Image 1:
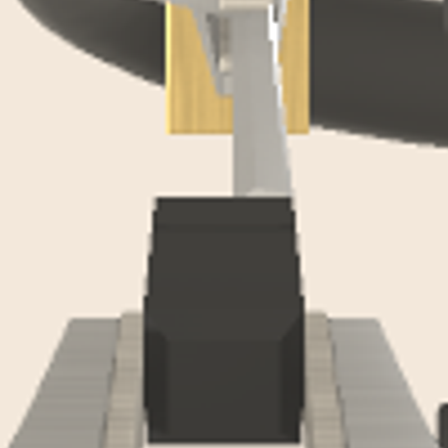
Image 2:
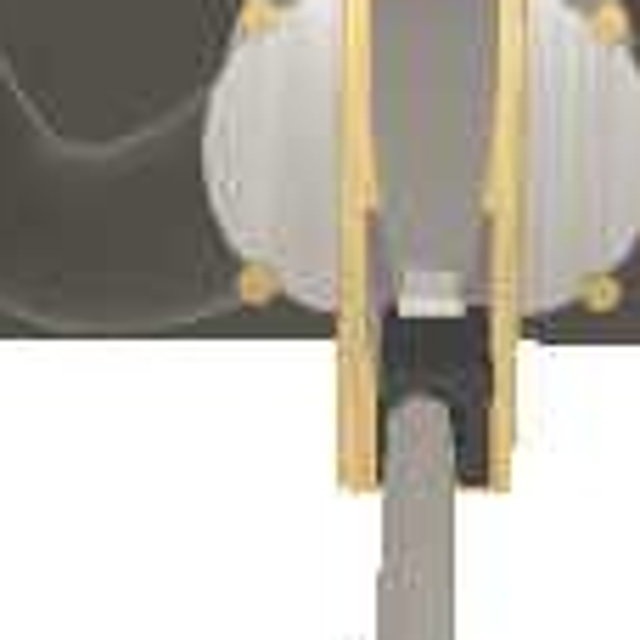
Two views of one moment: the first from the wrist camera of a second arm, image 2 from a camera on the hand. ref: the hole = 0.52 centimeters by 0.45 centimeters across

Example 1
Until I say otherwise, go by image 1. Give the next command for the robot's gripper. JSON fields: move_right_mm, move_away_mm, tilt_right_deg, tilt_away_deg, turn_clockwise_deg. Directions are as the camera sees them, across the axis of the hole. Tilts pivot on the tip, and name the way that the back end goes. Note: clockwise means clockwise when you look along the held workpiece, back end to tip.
{"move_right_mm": -3.0, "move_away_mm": -1.1, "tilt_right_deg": 0, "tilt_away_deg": 0, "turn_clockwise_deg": 14}
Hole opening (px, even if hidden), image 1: (223, 255)
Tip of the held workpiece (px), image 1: (265, 217)
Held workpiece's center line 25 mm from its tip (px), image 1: (259, 129)
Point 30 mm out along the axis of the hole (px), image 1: (223, 139)
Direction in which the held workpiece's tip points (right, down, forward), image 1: [0.00, 0.22, -0.97]
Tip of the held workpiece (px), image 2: (421, 424)
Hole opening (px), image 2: (434, 426)
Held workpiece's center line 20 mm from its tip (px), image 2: (419, 502)
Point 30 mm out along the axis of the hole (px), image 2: (433, 540)
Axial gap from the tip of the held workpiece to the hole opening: 12 mm
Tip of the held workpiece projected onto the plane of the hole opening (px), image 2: (421, 386)
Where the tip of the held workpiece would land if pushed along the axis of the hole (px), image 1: (268, 269)
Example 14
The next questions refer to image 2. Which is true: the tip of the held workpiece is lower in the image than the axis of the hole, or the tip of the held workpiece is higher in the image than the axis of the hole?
Higher
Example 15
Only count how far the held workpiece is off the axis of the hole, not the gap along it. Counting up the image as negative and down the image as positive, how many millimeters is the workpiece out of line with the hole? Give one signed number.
-3 mm
